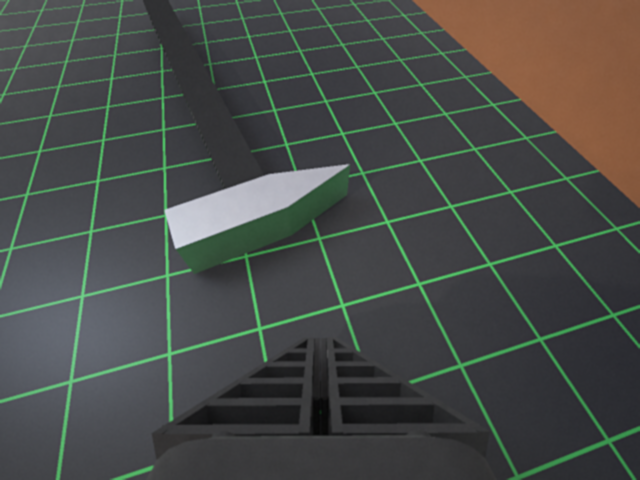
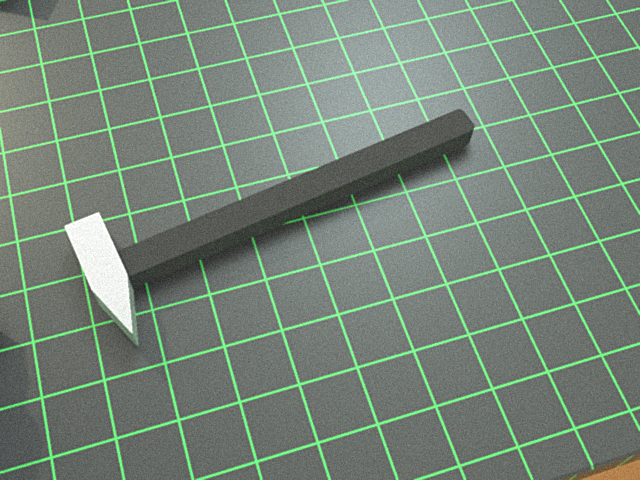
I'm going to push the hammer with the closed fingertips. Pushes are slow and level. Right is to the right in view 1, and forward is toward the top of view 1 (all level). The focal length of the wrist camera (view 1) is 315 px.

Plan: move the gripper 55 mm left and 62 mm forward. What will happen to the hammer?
It slides, and turns clockwise by about 20° (seen from above).

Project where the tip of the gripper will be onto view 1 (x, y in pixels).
(203, 219)

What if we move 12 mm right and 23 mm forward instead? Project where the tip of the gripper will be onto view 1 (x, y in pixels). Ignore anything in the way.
(349, 298)
